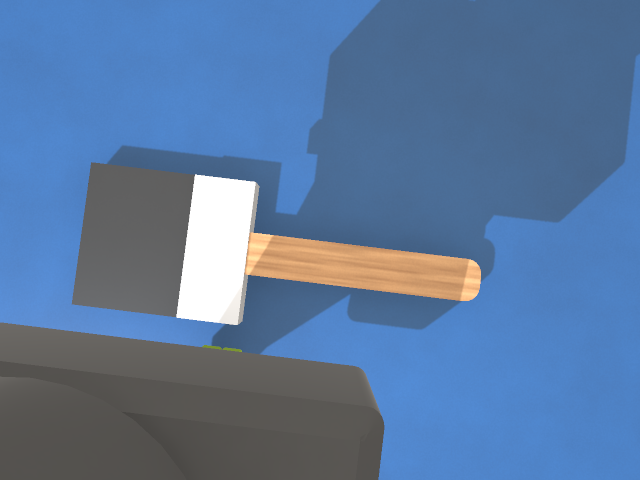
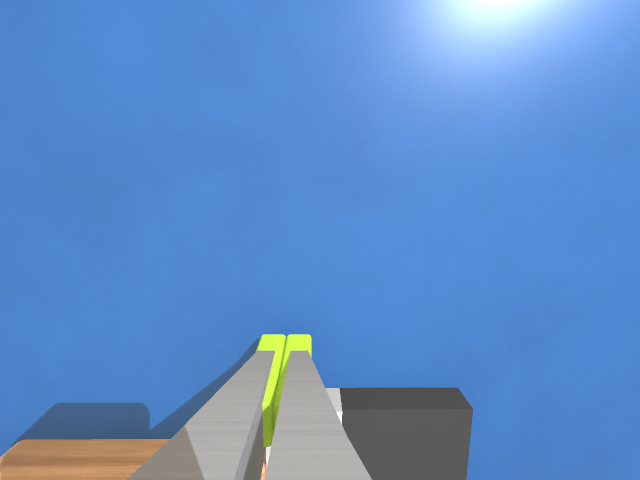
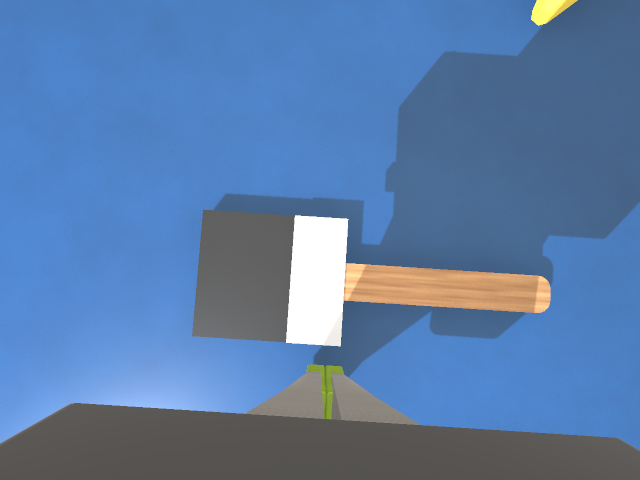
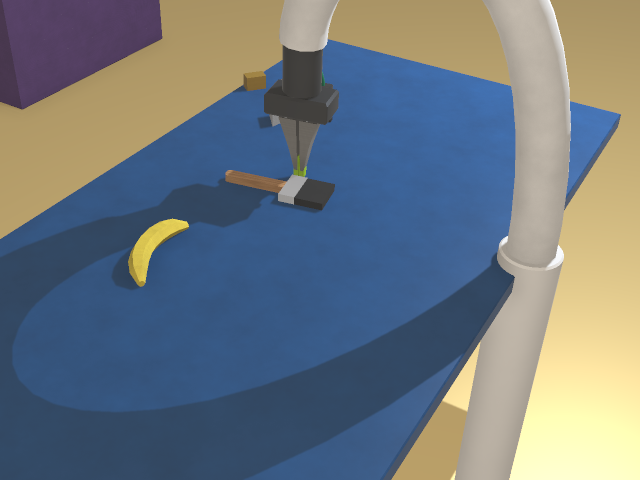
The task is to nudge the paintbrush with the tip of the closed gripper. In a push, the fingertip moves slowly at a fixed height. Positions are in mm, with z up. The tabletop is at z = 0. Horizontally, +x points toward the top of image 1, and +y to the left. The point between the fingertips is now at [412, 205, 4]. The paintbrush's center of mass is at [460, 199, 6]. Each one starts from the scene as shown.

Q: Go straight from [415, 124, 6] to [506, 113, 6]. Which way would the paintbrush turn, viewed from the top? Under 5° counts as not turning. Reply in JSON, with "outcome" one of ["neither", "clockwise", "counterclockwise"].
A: {"outcome": "counterclockwise"}

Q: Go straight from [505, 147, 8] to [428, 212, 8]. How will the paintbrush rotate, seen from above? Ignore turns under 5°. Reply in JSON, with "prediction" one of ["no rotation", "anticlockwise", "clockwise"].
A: {"prediction": "clockwise"}

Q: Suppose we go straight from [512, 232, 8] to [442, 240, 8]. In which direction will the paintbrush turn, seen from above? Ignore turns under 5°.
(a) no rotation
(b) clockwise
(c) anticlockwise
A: c

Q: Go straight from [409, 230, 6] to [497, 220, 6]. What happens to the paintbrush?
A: It slides, and turns clockwise by about 40° (seen from above).

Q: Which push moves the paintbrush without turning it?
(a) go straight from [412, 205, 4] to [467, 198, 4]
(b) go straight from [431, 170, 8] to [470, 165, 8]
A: (a)

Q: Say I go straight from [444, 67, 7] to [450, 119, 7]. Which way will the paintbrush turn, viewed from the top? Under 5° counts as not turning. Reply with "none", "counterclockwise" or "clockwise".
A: none

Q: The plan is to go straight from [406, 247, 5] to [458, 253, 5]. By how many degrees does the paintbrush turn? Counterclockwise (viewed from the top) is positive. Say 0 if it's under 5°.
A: -17

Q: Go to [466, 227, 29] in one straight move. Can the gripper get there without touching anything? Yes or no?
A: No

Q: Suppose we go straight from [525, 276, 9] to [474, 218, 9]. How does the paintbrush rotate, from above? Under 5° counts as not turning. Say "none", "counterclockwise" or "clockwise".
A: counterclockwise

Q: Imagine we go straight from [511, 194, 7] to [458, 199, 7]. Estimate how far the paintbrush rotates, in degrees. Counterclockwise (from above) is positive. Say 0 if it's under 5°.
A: 0

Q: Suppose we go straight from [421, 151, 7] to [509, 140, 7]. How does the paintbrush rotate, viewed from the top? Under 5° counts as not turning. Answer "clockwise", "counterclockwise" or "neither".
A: counterclockwise

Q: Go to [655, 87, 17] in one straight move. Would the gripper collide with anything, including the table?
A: Yes

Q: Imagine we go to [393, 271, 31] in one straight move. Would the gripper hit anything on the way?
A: No.
